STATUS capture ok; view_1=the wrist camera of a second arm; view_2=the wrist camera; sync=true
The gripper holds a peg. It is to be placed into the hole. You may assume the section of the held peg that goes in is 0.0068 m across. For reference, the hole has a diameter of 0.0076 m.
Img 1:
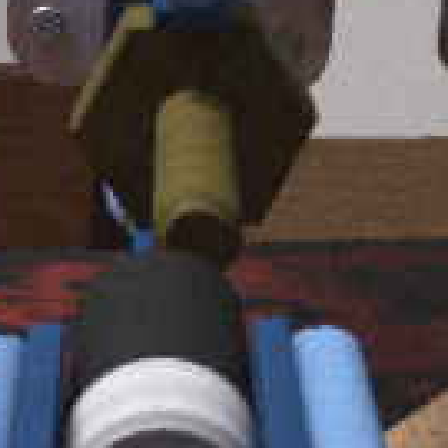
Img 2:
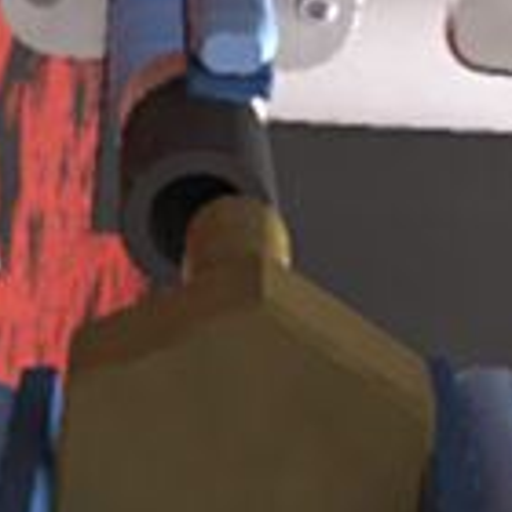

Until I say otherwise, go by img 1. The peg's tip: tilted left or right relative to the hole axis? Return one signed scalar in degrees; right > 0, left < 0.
-1
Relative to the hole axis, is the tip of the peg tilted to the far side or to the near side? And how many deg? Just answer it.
near side, 2 degrees
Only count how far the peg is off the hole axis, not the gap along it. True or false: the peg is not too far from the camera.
True
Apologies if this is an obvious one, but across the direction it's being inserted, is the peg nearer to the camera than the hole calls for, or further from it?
nearer
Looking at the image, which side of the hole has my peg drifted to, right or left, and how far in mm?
Right, 3.0 mm
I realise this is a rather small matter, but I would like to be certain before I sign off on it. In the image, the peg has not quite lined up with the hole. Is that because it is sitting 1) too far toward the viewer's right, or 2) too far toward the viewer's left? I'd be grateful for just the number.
1
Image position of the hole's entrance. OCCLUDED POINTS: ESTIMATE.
[158, 326]
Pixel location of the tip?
[197, 241]
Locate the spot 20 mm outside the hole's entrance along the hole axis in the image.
[156, 216]
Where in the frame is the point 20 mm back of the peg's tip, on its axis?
[195, 157]
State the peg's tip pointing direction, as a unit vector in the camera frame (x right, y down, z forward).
[0.01, 0.15, -0.99]
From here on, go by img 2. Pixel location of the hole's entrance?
[198, 221]
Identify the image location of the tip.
[236, 237]
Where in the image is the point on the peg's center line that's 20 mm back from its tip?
[237, 364]
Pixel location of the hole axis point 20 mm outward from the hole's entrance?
[207, 342]
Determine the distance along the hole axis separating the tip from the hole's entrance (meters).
0.0098 m
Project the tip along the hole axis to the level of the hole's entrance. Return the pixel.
[230, 184]
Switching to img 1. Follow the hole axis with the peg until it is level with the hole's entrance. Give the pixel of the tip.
[201, 297]
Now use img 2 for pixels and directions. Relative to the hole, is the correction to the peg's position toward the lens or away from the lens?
Away from the lens
